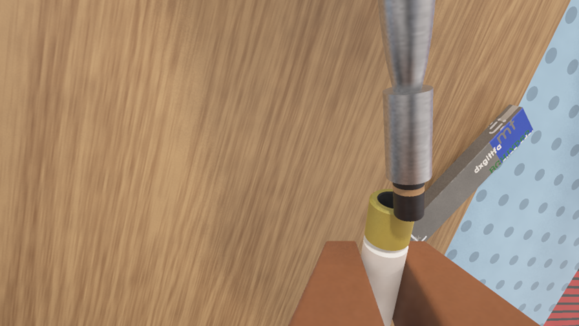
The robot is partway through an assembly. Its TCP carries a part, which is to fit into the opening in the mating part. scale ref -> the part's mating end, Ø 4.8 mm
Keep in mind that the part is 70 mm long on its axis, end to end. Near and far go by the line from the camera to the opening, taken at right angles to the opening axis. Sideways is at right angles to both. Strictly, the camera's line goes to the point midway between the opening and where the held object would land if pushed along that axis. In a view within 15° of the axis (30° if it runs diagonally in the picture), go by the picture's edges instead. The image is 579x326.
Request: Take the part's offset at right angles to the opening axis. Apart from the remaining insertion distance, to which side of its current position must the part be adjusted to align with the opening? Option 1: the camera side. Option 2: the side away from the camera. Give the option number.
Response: 2
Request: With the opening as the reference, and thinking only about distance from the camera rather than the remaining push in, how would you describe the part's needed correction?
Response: Further from the camera
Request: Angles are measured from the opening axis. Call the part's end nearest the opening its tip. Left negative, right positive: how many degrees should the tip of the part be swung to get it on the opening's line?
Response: -10°
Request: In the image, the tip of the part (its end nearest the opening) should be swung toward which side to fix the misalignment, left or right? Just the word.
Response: left
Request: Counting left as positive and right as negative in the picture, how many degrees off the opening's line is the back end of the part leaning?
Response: 10°
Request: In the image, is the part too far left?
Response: No
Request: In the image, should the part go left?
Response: Yes
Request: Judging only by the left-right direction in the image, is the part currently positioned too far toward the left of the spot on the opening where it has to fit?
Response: No
